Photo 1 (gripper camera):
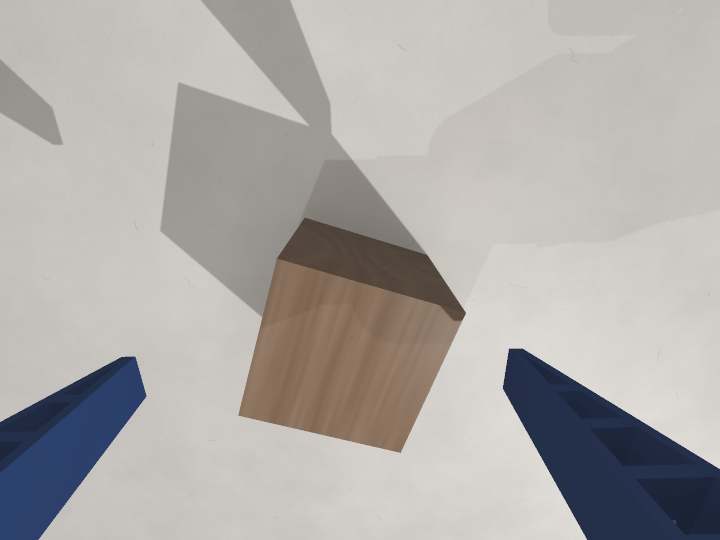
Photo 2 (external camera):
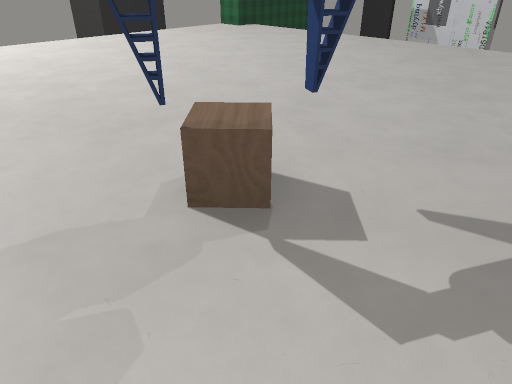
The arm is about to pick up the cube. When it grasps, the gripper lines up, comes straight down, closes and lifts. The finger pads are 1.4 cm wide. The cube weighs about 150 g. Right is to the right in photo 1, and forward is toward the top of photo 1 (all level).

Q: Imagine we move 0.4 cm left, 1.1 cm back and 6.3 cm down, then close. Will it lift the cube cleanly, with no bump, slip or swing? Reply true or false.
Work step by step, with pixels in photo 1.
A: Open fingertips: (215, 312) and (440, 308)
Their height above the table: 1.7 cm
Way in: clear.
The fingers overlap it by 4.6 cm from their tips.
Width at the pads: 7.1 cm
Once gripped, the pads press on it about 15° from head-on.
Weight: about 150 g
Center of mass: (347, 322), 0.2 cm horizontally from the middle of where it's gripped
The pads can hold that.
Answer: true
